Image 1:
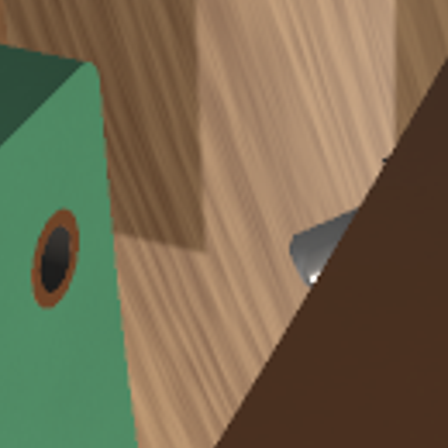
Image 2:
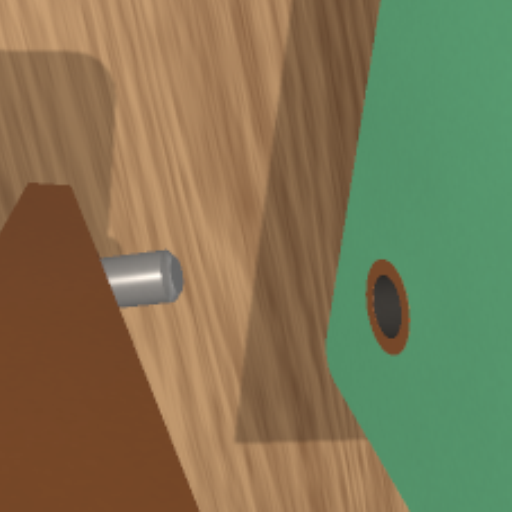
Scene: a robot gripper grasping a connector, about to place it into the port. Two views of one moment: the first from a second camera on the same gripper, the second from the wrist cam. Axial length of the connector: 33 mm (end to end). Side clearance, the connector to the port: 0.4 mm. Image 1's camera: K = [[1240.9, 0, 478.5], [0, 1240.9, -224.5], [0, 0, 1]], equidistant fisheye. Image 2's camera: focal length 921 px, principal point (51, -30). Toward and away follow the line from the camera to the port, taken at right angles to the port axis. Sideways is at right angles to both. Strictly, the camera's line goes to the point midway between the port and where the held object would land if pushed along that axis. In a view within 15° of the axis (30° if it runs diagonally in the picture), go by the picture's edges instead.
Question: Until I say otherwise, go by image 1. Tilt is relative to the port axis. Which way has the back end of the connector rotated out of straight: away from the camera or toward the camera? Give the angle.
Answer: Away from the camera, 4°
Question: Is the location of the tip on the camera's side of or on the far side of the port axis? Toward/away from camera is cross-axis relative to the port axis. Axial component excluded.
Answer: Far side
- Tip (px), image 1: (297, 266)
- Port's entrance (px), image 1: (55, 259)
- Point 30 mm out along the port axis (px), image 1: (380, 329)
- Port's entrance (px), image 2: (387, 306)
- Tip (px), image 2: (177, 274)
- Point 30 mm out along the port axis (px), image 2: (104, 309)
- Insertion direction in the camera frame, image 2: [0.99, 0.03, 0.12]
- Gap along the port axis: 21.0 mm
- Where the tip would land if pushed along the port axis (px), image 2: (361, 273)
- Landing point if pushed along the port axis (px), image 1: (84, 220)
